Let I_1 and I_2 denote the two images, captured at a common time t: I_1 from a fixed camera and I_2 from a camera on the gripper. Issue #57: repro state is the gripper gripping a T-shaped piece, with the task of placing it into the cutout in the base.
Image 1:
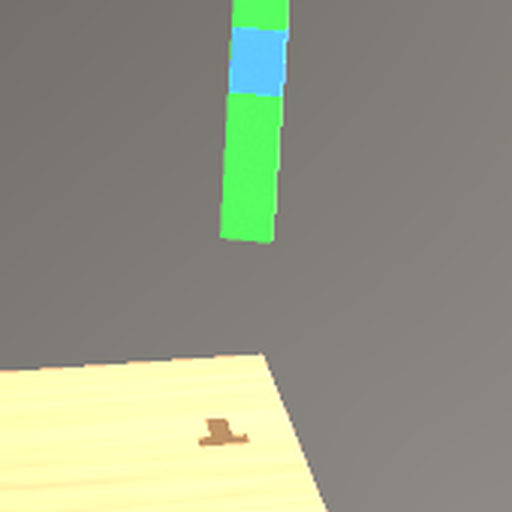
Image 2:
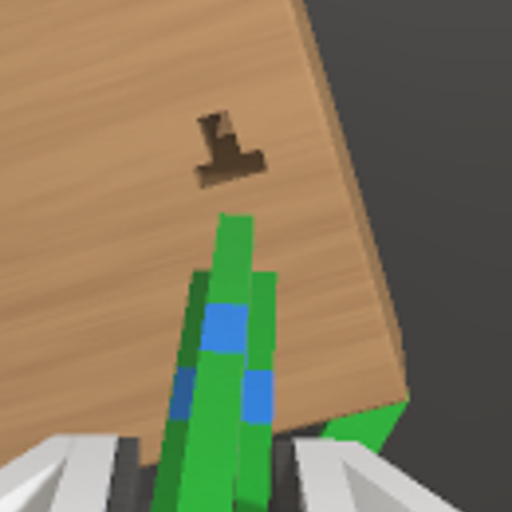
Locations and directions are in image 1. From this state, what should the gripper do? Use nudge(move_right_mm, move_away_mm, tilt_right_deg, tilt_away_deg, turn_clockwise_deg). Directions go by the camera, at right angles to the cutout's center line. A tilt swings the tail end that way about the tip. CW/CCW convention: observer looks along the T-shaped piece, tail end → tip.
nudge(-4.0, -0.7, -1, -2, -19)
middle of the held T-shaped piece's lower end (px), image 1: [249, 230]
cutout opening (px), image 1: [220, 431]
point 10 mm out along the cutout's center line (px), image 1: [221, 387]
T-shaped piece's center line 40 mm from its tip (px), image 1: [262, 20]
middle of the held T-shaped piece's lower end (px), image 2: [235, 254]
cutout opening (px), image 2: [222, 147]
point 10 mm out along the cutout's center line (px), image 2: [218, 169]
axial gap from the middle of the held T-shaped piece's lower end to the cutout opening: 0.0436 m
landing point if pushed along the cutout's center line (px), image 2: [250, 140]
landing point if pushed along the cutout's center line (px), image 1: [240, 430]
